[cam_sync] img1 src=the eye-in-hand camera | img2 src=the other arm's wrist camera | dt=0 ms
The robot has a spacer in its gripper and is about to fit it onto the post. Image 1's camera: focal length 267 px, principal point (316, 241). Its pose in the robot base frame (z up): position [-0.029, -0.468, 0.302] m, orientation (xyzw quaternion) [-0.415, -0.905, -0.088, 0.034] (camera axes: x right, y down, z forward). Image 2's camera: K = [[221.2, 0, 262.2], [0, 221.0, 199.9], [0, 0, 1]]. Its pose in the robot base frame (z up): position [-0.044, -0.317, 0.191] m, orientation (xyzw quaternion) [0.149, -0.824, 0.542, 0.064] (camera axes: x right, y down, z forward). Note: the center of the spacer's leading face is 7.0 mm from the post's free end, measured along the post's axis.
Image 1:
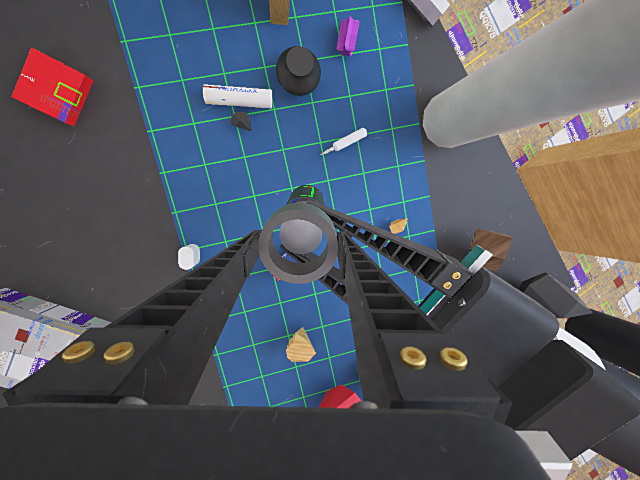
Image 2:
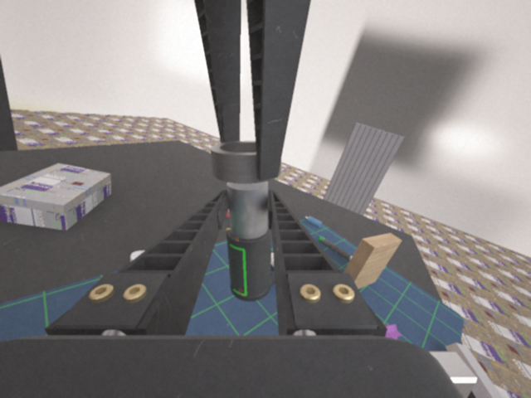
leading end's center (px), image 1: (300, 238)
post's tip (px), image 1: (300, 234)
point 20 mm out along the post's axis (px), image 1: (298, 246)
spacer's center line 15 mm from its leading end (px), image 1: (298, 248)
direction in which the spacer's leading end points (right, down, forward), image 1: [0.01, -0.36, 0.93]
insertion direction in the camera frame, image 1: [0.01, -0.36, 0.93]
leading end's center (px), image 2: (247, 172)
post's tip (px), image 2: (247, 182)
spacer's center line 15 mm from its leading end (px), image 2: (246, 147)
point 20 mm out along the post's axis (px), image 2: (246, 151)
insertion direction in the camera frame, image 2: [0.00, 0.91, 0.42]
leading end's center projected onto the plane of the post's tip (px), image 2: (247, 182)
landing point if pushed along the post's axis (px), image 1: (300, 234)
